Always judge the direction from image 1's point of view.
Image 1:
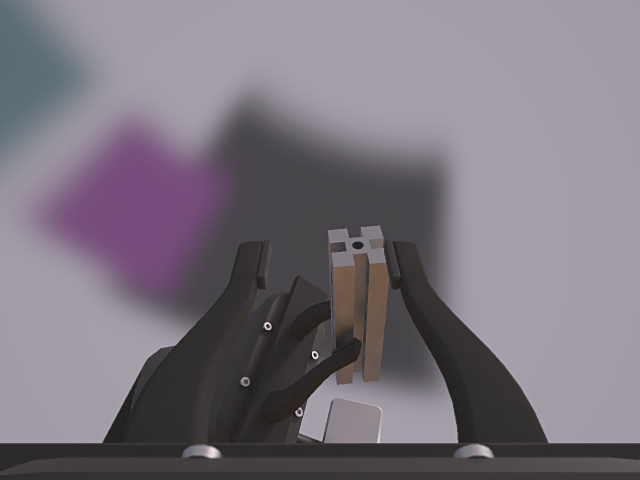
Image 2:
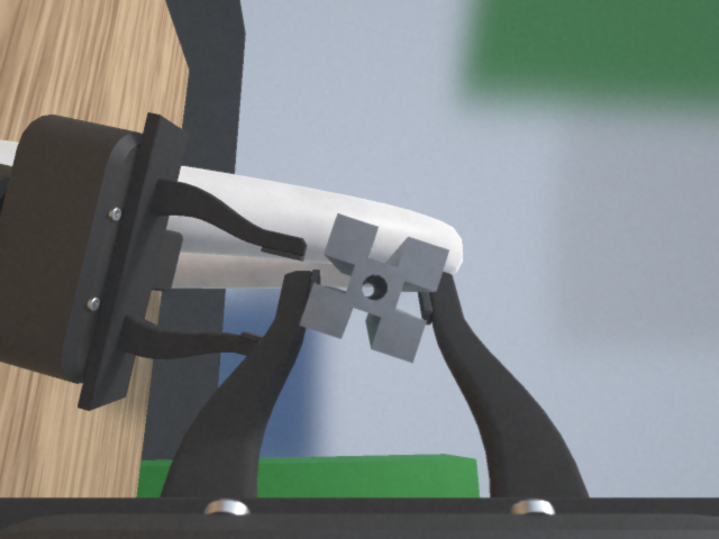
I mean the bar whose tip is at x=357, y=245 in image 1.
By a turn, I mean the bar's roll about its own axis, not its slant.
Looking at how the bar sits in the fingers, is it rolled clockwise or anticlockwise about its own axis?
Anticlockwise
